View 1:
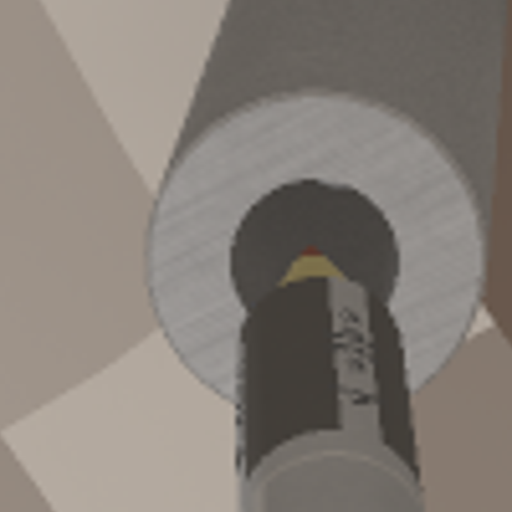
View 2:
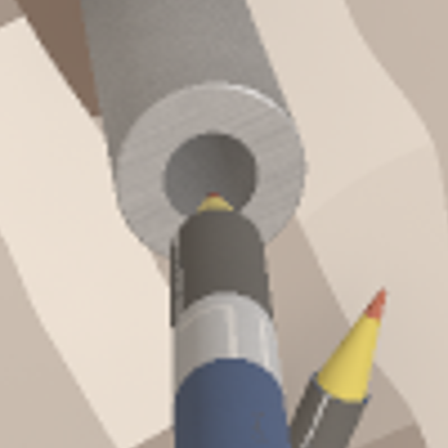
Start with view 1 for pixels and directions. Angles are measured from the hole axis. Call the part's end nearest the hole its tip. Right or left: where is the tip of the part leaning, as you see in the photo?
left
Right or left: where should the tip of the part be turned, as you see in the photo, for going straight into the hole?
right
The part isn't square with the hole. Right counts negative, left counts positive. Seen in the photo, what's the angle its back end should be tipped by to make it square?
5.9°
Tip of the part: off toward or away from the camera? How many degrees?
Toward, 2.1°
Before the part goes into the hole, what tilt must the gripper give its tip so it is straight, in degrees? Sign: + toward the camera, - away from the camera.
-2.1°
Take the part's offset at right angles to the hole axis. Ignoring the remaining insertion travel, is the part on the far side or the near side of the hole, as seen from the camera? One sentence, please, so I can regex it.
It is on the near side.
